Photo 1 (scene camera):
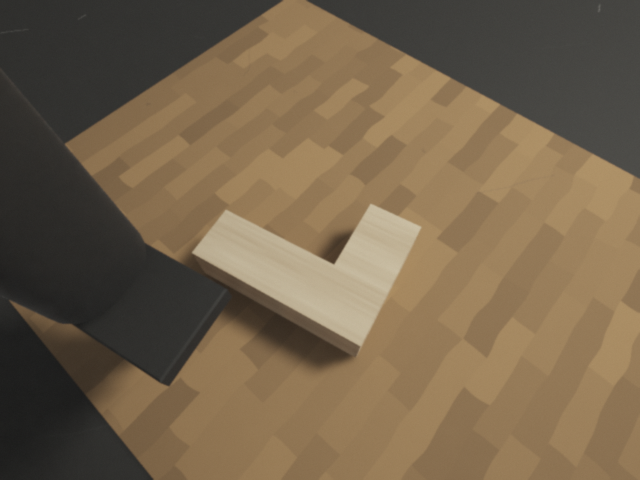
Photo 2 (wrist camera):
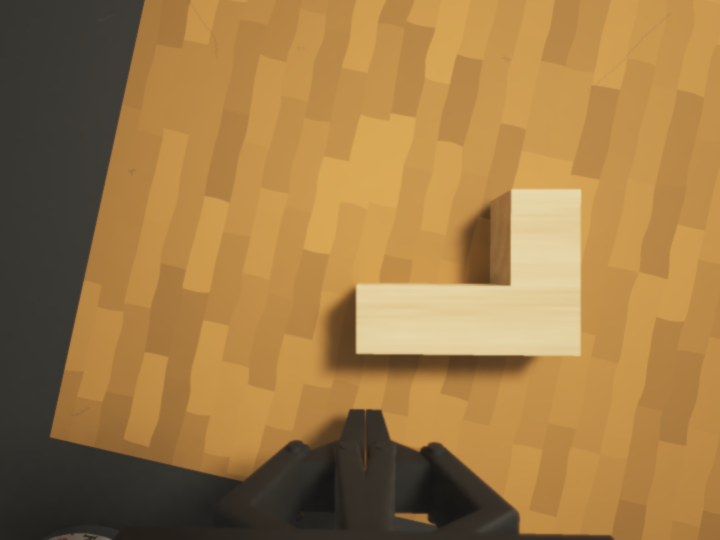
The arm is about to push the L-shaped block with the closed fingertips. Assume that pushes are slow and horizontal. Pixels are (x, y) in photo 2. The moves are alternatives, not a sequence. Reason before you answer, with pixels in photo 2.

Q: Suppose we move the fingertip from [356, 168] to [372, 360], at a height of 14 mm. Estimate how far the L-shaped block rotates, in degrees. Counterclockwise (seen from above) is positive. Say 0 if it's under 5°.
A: Center of mass: [481, 293]
Looking along the push, its line passes 44 mm right of the center of mass.
Pushing on the right turns it counterclockwise.
Answer: 35

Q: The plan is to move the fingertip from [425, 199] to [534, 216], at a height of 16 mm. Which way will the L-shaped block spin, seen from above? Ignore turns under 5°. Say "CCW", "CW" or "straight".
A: Center of mass: [481, 293]
Looking along the push, its line passes 31 mm left of the center of mass.
Pushing on the left turns it clockwise.
Answer: CW

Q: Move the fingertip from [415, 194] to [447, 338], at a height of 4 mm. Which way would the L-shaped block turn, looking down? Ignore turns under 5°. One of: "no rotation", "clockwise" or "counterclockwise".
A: Center of mass: [481, 293]
Looking along the push, its line passes 15 mm right of the center of mass.
Pushing on the right turns it counterclockwise.
Answer: counterclockwise

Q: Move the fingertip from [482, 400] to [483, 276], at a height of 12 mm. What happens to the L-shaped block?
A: Center of mass: [481, 293]
The line of the push goes through the center of mass.
That leaves almost no lever to turn it.
Answer: It slides along with almost no turn.

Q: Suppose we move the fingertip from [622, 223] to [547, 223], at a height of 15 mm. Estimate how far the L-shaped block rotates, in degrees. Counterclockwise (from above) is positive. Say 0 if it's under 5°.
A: Center of mass: [481, 293]
Looking along the push, its line passes 27 mm right of the center of mass.
Pushing on the right turns it counterclockwise.
Answer: 12
